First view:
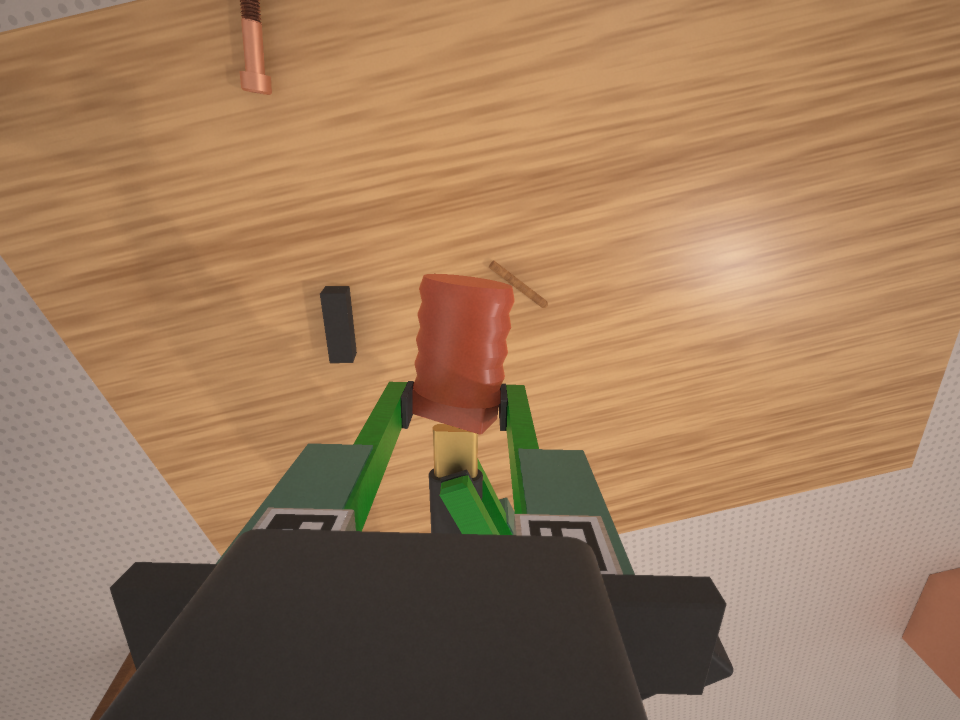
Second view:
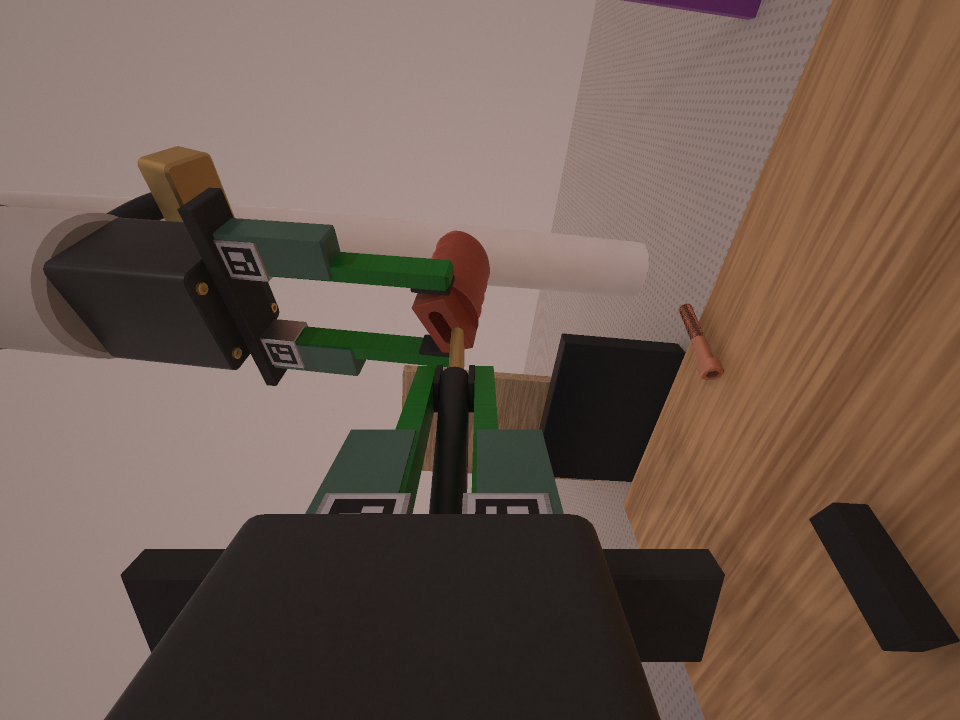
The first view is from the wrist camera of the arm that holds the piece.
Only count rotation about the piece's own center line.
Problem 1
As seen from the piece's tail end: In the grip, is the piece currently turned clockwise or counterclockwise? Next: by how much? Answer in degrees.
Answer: clockwise, 23°
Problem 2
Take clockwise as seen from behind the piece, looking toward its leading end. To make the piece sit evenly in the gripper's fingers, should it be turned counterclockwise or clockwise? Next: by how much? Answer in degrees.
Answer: counterclockwise, 23°
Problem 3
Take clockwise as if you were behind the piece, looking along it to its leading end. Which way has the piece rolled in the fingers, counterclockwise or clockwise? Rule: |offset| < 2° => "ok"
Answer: clockwise
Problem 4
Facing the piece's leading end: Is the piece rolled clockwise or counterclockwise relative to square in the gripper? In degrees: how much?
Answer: counterclockwise, 23°
